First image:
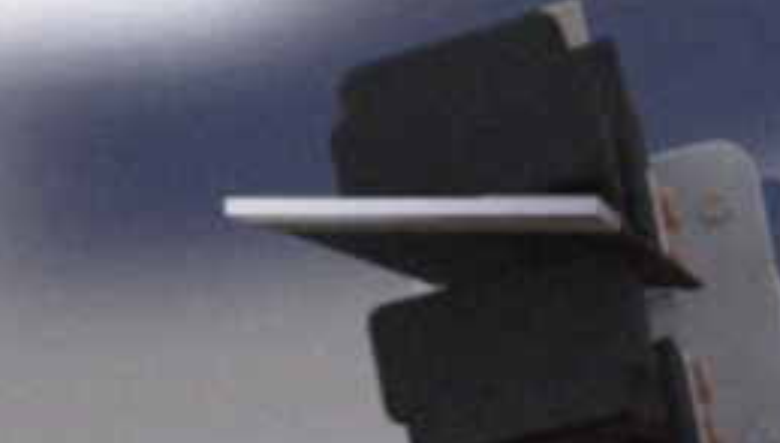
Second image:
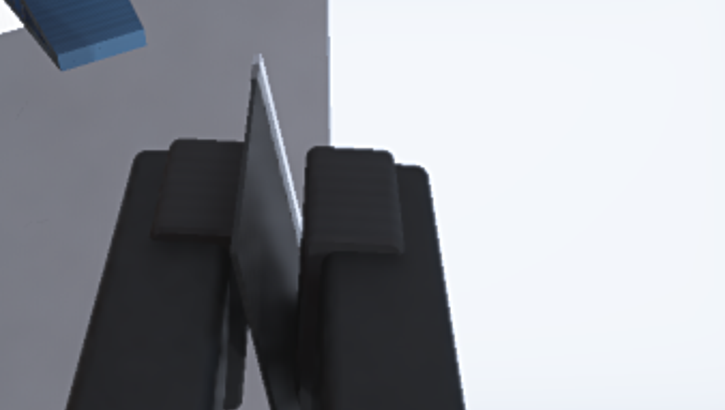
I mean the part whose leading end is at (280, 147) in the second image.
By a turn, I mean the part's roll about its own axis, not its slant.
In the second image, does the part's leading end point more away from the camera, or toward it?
away

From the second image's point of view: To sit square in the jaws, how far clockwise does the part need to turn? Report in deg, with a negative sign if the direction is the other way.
16
